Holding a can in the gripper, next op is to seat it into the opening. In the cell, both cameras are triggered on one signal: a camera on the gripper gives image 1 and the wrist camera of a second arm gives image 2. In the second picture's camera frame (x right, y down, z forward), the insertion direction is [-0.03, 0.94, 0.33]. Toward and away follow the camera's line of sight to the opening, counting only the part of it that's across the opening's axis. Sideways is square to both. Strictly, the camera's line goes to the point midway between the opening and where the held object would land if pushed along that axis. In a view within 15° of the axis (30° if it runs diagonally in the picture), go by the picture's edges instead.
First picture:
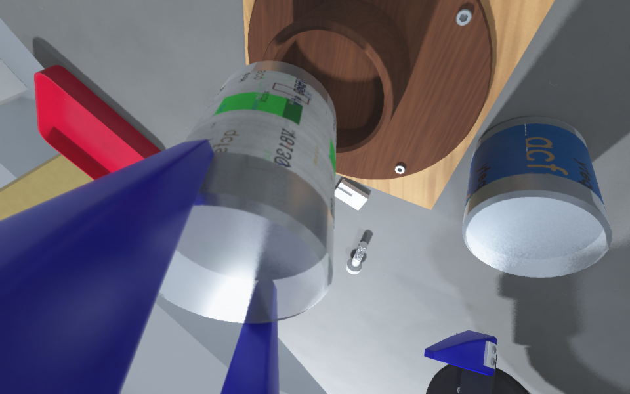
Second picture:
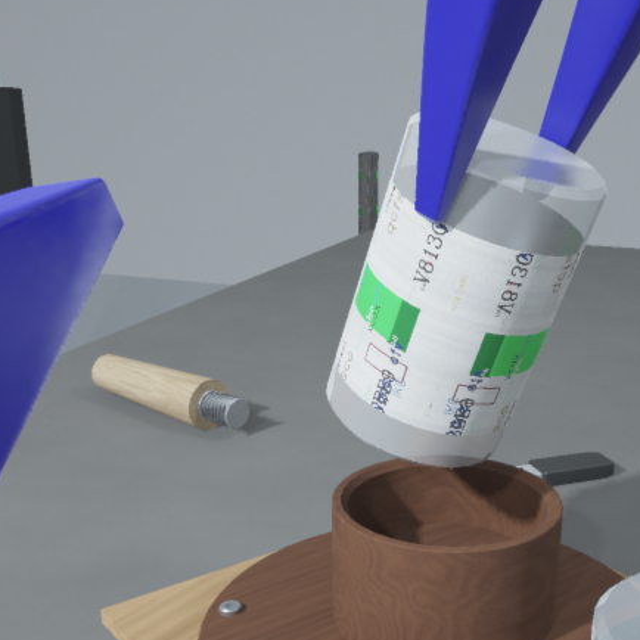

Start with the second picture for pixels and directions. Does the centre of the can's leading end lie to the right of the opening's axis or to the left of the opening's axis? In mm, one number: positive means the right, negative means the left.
-11
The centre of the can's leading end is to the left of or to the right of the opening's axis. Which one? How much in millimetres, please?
11 mm left
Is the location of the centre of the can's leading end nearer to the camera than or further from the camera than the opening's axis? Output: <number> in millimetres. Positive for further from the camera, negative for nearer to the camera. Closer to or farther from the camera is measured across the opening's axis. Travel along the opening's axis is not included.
+7
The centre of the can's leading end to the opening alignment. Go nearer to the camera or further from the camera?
nearer
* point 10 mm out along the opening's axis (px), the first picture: (314, 106)
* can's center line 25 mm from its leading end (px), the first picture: (268, 149)
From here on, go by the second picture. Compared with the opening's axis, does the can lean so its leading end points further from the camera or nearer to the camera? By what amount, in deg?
11.4° further
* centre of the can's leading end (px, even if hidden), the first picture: (277, 120)
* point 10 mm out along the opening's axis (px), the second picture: (448, 467)
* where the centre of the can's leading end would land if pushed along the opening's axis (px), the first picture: (299, 97)
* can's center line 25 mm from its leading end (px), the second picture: (438, 347)
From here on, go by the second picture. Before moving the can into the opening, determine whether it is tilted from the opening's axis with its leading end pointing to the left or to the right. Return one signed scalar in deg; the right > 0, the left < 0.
-16.8
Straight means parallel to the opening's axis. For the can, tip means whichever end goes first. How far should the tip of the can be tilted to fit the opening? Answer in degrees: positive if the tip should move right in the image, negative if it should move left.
+16.8°
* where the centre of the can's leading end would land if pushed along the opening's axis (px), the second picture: (411, 487)
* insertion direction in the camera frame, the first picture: [0.40, -0.64, 0.65]
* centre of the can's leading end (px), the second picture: (412, 416)
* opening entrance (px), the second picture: (447, 497)
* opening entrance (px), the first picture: (322, 97)
